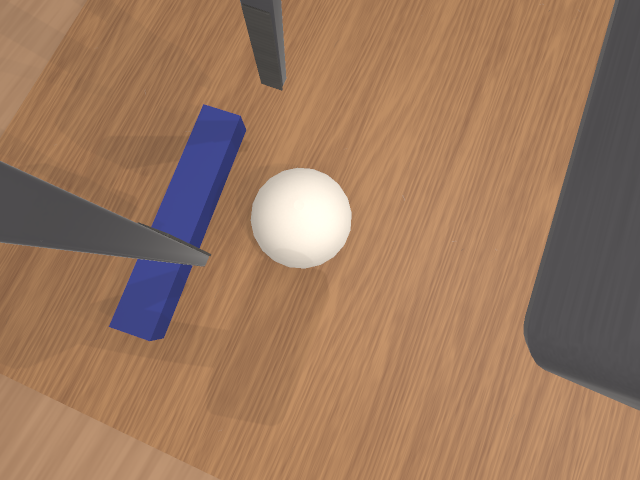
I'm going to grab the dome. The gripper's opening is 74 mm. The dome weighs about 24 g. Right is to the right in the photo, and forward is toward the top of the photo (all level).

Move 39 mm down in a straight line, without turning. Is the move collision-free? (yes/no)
yes
